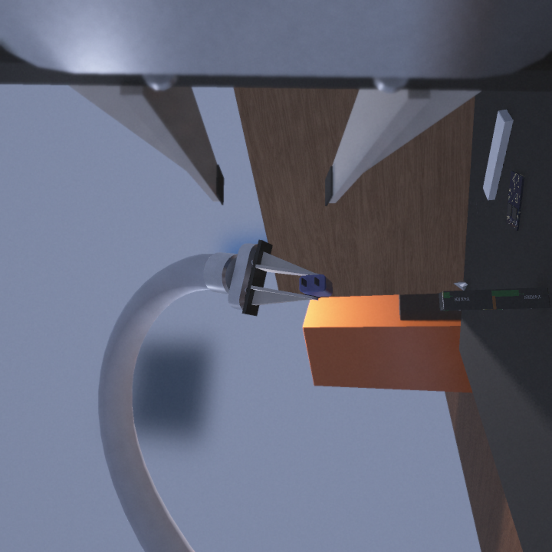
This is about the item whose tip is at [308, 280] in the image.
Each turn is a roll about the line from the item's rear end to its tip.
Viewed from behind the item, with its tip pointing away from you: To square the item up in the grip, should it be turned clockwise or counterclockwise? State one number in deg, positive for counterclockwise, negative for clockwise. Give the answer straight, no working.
13

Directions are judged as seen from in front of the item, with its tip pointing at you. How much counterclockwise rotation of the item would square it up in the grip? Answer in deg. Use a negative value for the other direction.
-13

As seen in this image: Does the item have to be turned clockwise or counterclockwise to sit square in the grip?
Clockwise

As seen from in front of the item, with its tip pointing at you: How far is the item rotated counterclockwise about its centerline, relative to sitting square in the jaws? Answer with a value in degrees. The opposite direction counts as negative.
13
